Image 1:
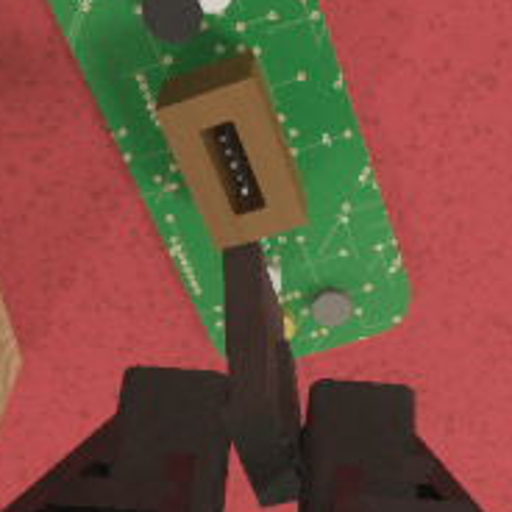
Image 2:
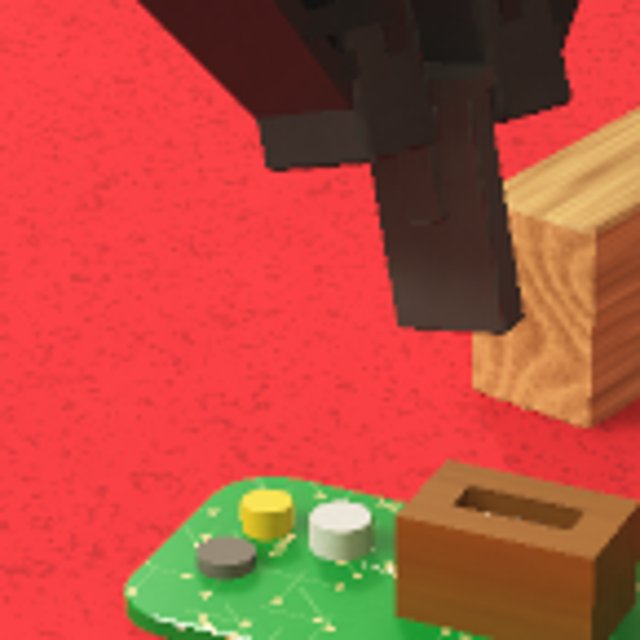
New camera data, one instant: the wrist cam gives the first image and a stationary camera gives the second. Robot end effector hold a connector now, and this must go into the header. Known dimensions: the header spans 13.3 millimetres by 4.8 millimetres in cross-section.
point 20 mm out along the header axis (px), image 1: [230, 238]
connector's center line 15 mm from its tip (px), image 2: [438, 188]
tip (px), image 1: [254, 283]
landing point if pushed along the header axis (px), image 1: [254, 211]
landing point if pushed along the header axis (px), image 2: [458, 497]

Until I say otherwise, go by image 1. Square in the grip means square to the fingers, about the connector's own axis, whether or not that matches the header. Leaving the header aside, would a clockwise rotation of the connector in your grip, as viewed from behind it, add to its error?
No

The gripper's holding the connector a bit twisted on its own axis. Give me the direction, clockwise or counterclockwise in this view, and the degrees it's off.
Counterclockwise, 17°

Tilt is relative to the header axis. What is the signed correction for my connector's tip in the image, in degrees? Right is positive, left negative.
3°

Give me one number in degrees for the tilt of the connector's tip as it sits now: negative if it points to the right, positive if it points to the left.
+3°
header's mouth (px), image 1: [233, 170]

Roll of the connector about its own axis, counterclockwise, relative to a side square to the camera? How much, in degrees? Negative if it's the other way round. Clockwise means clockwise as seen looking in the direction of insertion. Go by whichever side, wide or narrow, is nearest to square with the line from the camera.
+12
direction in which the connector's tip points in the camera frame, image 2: [0.15, 0.94, 0.32]

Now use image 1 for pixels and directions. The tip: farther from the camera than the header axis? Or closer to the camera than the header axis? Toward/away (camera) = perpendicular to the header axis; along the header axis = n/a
farther

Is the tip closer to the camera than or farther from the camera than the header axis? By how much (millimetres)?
farther, 6 mm
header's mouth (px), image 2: [518, 508]
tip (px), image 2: [461, 324]
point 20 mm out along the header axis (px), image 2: [523, 335]
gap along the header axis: 20 mm

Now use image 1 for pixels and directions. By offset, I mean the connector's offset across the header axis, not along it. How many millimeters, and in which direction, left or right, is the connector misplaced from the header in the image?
3 mm, right
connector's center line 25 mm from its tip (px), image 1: [265, 442]

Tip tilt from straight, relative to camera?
10° toward the camera.

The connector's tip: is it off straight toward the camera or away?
Toward, by 10°.

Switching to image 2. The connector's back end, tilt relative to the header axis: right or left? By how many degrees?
left, 10°

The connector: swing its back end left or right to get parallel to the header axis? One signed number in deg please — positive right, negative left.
+10
